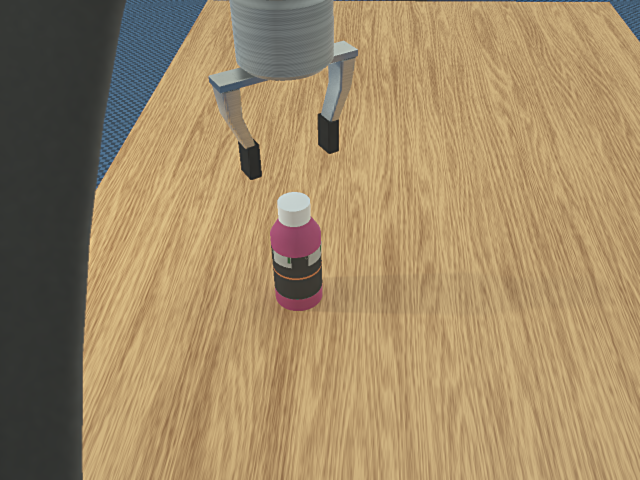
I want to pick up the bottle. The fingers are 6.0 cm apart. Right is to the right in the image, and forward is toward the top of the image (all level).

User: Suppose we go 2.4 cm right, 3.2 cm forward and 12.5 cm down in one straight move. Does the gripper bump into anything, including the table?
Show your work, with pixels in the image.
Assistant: Path of the gripper's tip: (291, 160) to (323, 252)
Height above the table: 15.2 cm to 2.7 cm
After 6.1 cm, a finger hits the bottle at (280, 221).
Answer: Yes
